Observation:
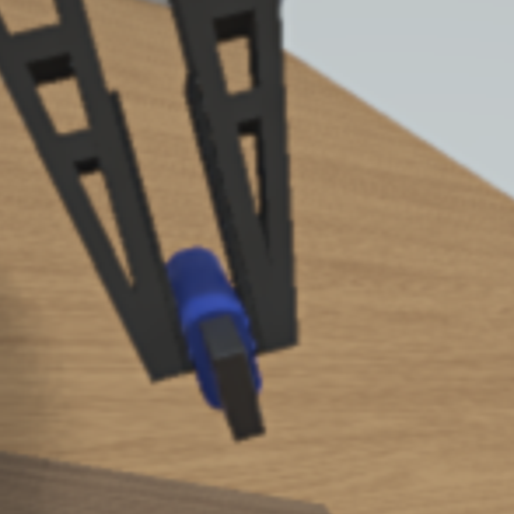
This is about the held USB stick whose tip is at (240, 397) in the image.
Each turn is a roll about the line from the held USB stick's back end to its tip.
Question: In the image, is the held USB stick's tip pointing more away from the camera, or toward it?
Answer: Toward
